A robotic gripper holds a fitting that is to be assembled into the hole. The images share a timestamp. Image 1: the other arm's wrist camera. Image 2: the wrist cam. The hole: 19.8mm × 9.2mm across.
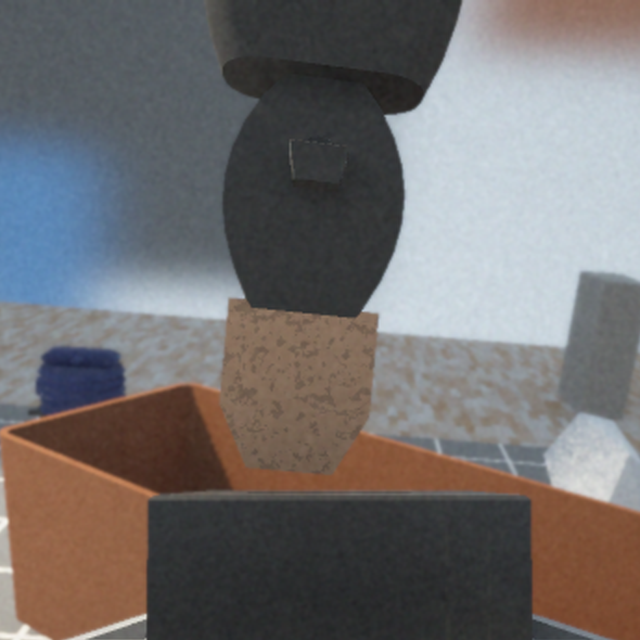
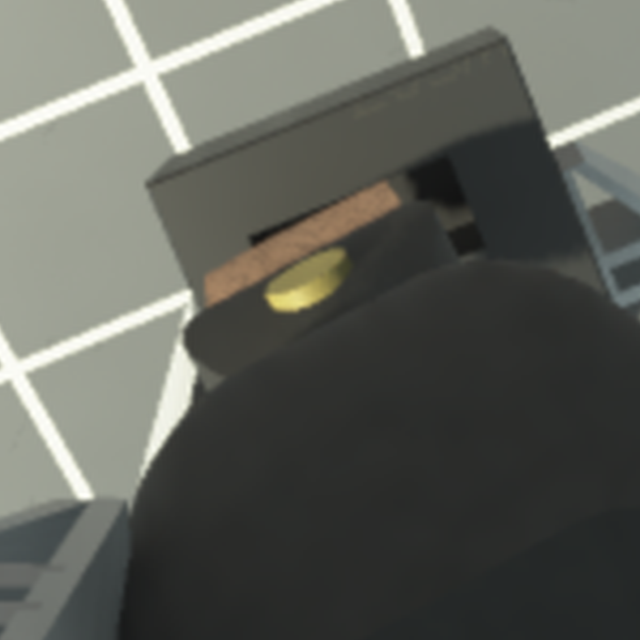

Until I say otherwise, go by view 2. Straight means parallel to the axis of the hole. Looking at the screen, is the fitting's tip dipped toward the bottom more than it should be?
No

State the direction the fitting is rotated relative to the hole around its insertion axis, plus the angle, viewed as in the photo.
counterclockwise, 5°

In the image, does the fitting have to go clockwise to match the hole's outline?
Yes.

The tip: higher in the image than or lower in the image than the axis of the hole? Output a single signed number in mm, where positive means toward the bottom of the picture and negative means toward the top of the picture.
-0.3
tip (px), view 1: (289, 469)
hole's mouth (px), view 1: (329, 492)
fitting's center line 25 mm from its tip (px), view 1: (308, 260)
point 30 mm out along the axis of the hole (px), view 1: (330, 239)
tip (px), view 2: (305, 244)
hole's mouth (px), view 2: (366, 242)
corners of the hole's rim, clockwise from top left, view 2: (247, 236), (448, 154), (485, 247), (286, 328)
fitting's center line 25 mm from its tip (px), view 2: (334, 318)
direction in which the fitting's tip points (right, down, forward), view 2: [-0.16, -0.15, 0.98]
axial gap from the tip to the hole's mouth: 2.7 mm
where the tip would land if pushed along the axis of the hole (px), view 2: (307, 239)
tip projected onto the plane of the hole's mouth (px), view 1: (288, 491)

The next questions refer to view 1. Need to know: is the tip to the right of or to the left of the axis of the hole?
left

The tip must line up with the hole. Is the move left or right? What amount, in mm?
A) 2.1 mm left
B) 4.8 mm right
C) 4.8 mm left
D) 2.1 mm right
B
